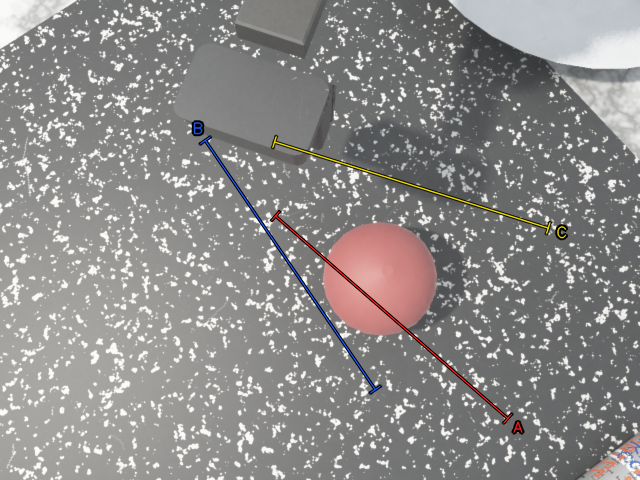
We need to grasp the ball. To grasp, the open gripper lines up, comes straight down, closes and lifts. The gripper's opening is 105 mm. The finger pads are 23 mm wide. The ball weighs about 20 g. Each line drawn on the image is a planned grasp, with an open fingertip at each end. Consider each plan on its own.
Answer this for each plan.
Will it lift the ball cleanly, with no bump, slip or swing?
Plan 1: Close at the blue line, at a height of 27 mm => No.
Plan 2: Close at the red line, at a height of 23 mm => Yes.
